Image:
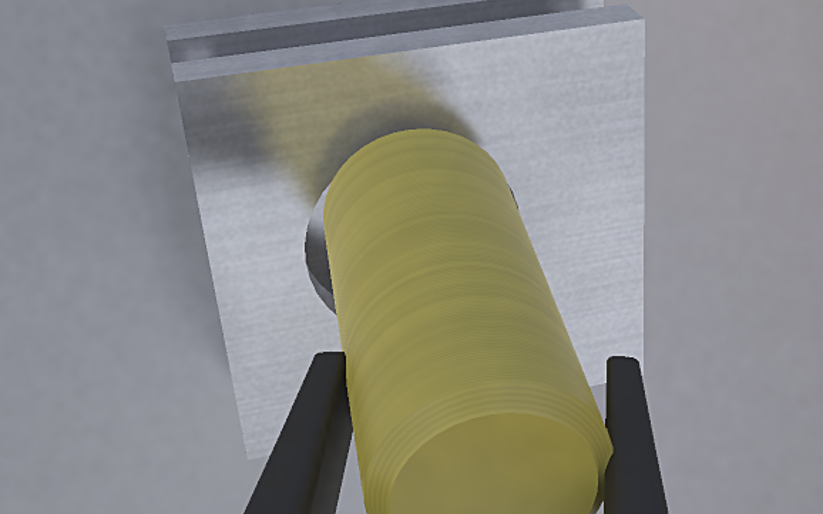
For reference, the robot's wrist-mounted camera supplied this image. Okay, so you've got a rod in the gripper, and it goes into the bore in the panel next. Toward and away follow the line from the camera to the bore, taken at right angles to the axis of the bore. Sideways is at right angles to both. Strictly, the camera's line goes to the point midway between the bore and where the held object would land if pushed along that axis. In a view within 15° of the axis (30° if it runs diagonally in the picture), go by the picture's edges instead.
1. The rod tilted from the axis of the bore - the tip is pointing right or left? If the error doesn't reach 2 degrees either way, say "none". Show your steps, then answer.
Tip at (416, 206)
50 mm back along its center line: (488, 472)
If it were straight, that would be at (538, 437)
The difference has a component of 60.5 px left
At about 11.09 px/mm, that's 60.5 / 11.09 = 5.5 mm
Its tail end leans asin(5.5 / 50) = 6° that way, so its tip points right
So: right
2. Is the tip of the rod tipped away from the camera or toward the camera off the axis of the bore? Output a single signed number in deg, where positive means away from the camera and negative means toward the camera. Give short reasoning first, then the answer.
If it were straight, the rod would be seen about 28° from end-on
It's seen about 30° from end-on
Its tail end leans 30 - 28 = 2° away from the camera, so its tip points toward the camera
So: -2
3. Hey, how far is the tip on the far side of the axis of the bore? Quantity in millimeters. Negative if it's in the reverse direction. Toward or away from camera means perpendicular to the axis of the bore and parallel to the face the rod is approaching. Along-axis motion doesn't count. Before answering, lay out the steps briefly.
Tip at (416, 206), bore at (415, 242)
Gap along the axis ≈ 2.5 mm
Pushed straight in, it lands at (412, 197)
Its miss has a component of 41.4 px toward the camera
Scale that way ≈ 7.04 px/mm
Offset = 41.4 / 7.04 = 5.9 mm
So: -5.9
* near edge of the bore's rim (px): (369, 153)
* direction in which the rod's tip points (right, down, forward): [-0.23, -0.54, 0.81]
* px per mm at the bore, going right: 7.9
